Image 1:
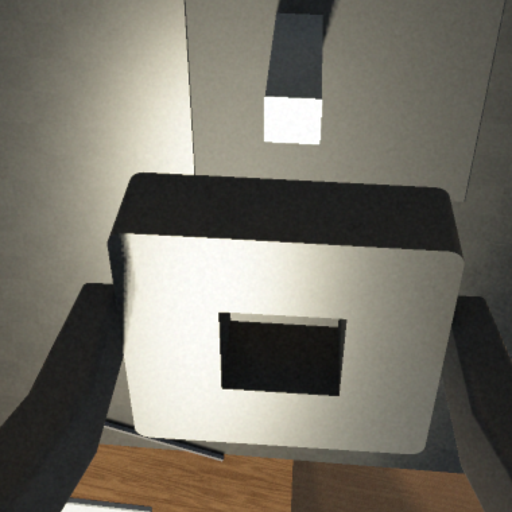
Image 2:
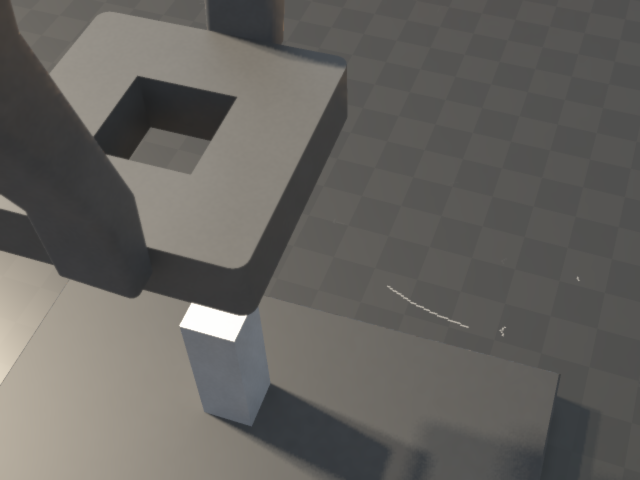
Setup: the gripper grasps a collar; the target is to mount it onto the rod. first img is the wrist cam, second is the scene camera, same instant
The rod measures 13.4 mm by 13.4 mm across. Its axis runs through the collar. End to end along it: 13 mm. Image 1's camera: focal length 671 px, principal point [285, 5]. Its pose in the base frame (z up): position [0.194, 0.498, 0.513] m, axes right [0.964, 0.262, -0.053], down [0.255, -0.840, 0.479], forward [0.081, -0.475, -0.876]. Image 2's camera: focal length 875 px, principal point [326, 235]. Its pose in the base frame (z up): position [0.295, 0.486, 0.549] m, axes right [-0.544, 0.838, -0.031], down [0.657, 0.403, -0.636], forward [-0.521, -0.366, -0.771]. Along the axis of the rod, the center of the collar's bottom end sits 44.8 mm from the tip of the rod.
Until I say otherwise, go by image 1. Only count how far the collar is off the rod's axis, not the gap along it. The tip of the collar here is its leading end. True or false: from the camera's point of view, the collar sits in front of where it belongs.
False

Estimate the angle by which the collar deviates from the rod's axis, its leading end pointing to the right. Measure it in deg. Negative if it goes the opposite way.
0

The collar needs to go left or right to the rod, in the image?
Left

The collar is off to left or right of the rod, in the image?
Right

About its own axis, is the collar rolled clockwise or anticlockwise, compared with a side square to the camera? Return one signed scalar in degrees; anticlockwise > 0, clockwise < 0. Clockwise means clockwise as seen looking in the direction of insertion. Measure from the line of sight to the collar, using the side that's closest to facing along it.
1
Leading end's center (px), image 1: [285, 287]
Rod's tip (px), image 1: [292, 120]
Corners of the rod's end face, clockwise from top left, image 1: [264, 96], [322, 99], [319, 144], [264, 141]
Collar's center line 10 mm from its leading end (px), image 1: [282, 337]
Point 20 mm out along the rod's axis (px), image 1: [288, 180]
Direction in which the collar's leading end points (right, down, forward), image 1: [0.05, -0.48, 0.88]
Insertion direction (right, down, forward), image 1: [0.05, -0.48, 0.88]
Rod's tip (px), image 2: [218, 310]
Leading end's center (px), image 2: [174, 174]
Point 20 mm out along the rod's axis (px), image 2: [206, 255]
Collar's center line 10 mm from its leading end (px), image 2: [165, 135]
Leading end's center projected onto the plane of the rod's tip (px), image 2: [207, 309]
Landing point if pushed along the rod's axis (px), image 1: [295, 129]
